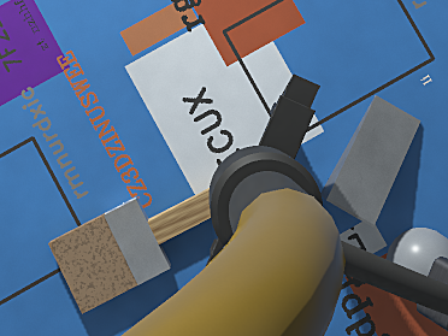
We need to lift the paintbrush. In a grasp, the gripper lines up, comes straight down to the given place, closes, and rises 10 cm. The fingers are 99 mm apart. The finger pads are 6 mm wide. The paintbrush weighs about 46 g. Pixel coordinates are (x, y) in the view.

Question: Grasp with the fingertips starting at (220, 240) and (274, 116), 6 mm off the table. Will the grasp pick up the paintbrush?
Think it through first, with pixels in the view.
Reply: Way in: clear.
The fingers overlap it by 6 mm from their tips.
They meet a corner or a slope.
That's too steep for friction to hold.
Answer: No
